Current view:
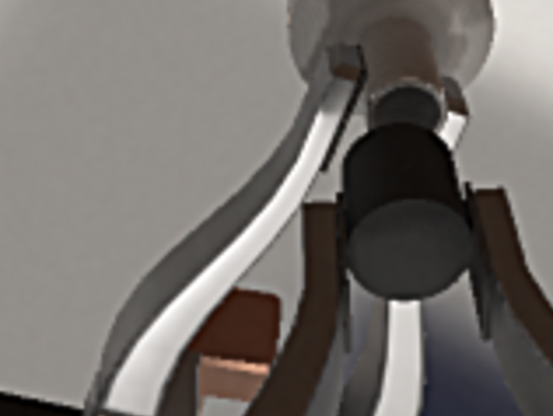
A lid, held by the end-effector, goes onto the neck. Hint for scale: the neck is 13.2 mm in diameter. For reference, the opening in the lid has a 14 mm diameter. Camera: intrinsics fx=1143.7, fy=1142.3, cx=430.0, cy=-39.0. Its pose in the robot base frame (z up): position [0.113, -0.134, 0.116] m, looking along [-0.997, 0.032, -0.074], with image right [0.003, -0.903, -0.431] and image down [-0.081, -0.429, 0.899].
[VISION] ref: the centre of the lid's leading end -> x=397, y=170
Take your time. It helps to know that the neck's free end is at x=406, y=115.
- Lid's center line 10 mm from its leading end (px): x=403, y=211
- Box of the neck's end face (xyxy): [364, 79, 448, 150]
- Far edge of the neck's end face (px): x=412, y=149
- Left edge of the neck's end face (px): x=365, y=122
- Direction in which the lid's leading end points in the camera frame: [-0.11, -0.41, 0.91]
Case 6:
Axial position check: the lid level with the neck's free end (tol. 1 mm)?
No
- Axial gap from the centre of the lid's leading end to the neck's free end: 11 mm
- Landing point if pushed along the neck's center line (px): x=391, y=127
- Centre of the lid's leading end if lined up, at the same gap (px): x=414, y=157
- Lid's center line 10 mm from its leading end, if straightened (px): x=404, y=213
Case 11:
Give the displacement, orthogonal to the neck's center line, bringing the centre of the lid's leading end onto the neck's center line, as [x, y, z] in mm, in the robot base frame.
[0.8, -1.4, -2.8]
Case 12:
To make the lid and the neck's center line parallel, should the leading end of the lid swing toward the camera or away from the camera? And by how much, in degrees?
2° toward
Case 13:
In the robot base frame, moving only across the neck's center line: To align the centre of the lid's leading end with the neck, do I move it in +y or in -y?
-y
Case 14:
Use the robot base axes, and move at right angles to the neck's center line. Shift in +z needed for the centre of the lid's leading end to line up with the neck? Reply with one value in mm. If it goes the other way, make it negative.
-3
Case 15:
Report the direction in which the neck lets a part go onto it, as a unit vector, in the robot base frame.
[-0.85, 0.32, -0.41]
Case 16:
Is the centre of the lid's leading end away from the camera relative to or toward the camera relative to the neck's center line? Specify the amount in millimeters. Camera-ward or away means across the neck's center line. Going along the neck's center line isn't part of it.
2 mm away
